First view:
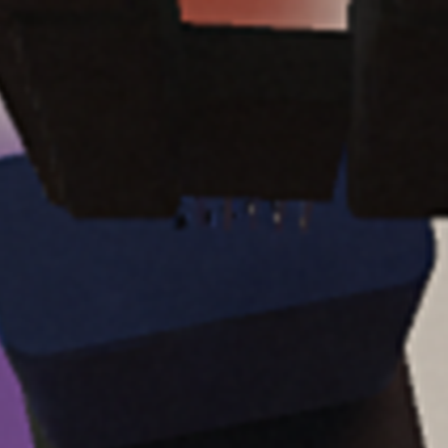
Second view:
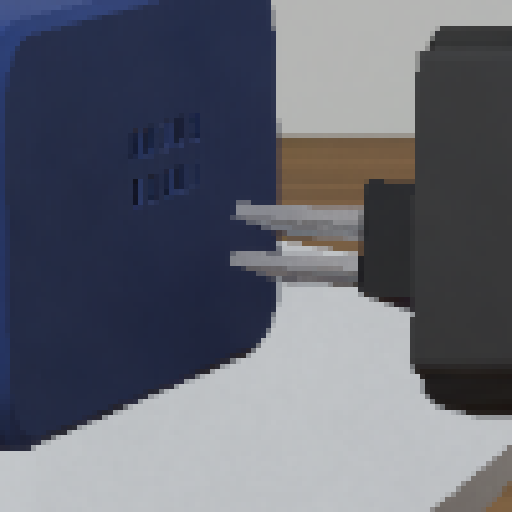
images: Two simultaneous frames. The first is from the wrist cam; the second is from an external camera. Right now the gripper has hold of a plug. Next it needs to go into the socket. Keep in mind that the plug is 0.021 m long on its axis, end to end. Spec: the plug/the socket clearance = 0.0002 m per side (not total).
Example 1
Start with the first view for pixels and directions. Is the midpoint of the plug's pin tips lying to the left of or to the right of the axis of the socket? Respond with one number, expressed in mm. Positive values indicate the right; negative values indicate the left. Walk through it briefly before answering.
Tip at (252, 214), socket at (226, 200)
Gap along the axis ≈ 4.7 mm
Pushed straight in, it lands at (251, 241)
Its miss has a component of 25.3 px to the right
Scale that way ≈ 9.67 px/mm
Offset = 25.3 / 9.67 = 2.6 mm
=> 2.6

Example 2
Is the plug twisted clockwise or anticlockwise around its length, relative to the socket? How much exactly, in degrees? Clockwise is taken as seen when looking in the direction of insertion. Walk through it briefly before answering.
Across its tip, its midline runs from (197, 212) to (307, 216)
Matched to the socket, that would run from (198, 223) to (306, 204)
So it's rolled about 12° clockwise
=> clockwise, 12 deg

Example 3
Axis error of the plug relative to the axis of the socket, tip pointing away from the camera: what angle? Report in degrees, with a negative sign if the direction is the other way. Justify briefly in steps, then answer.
If it were straight, the plug would be seen about 31° from end-on
It's seen about 30° from end-on
Its tail end leans 31 - 30 = 1° nearer to the camera, so its tip points further from the camera
=> 1

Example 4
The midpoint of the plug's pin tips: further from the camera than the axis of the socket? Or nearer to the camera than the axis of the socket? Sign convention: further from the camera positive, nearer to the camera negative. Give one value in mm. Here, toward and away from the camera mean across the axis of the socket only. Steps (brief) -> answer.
The first view: tip at (252, 214), socket at (226, 200)
The second view: tip at (260, 243), socket at (166, 159)
Let g be the gap along the axis, d the offset away from the first view's camera, and s the offset to the right in the first view
s ≈ 2.6 mm
In the first view it looks -1.1 mm out along the axis: 0.52 g + 0.85 d - 0.02 s = -1.1
In the second view it looks 5.1 mm out along the axis: 0.95 g + 0.04 d + 0.31 s = 5.1
Solving: g = 4.7 mm, d = -4.1 mm
=> -4.1

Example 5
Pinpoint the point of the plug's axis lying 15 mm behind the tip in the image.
(262, 110)

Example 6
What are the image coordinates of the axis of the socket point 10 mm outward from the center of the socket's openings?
(226, 134)

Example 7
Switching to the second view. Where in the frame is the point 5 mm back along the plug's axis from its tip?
(350, 247)

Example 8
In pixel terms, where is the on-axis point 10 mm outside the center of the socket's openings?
(344, 162)

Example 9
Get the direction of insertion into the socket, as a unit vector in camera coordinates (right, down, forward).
[-0.94, 0.02, 0.34]

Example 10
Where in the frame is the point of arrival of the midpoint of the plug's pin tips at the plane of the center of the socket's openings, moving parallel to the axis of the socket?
(177, 241)
